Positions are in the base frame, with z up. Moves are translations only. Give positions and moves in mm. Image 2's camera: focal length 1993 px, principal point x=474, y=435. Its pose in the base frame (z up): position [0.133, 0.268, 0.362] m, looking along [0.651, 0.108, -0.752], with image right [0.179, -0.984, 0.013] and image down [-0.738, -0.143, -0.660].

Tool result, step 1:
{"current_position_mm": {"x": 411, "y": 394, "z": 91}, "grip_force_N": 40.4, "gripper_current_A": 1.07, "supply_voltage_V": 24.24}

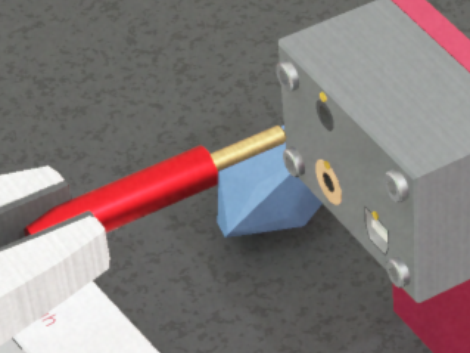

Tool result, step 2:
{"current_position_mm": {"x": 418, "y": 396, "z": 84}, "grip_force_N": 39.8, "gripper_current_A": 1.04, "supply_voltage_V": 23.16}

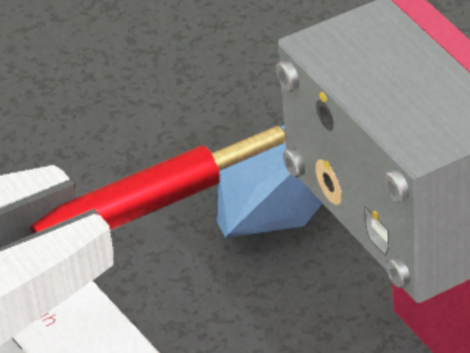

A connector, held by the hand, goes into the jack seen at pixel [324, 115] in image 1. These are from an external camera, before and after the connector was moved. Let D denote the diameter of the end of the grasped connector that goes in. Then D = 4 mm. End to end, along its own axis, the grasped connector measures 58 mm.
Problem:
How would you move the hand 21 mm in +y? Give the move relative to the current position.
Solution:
{"x": 0, "y": 21, "z": 0}
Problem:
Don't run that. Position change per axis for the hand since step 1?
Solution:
{"x": 7, "y": 2, "z": -7}
